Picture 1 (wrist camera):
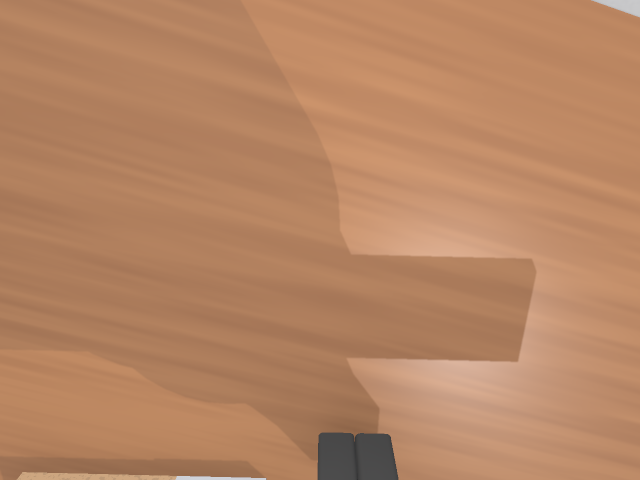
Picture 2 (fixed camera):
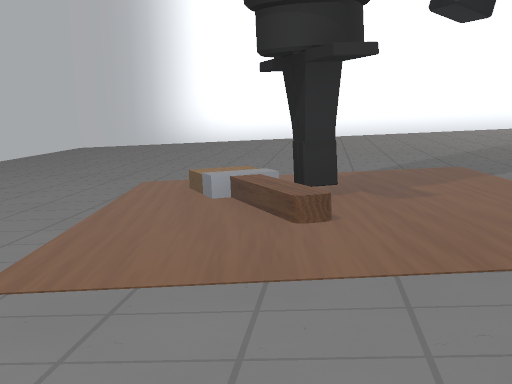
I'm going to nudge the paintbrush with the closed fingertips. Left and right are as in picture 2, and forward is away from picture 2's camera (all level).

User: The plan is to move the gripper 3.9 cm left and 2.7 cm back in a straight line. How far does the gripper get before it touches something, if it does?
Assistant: About 1.6 cm
